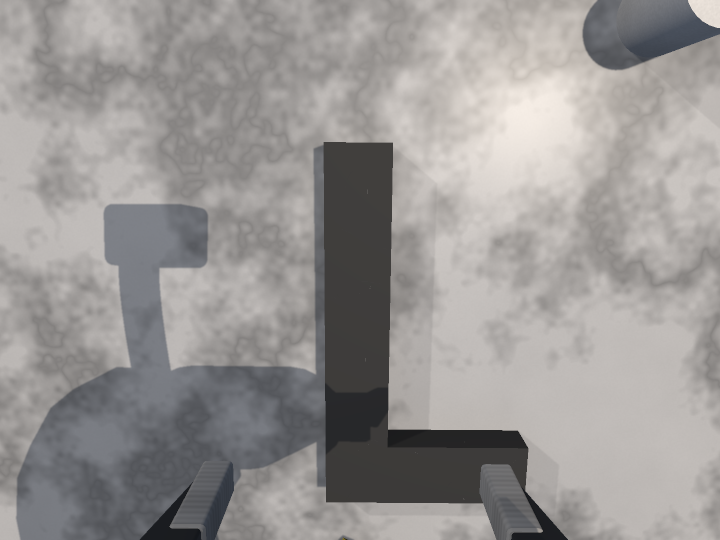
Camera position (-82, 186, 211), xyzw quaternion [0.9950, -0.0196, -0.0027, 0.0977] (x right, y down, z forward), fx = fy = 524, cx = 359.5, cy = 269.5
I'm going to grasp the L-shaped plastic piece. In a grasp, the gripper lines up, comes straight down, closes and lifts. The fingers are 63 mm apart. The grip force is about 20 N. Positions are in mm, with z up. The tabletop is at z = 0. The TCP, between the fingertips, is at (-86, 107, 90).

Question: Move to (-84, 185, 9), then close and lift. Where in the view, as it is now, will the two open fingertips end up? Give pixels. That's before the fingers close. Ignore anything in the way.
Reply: (272, 166) and (438, 168)

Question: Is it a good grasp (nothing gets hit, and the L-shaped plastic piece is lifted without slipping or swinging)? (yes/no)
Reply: yes
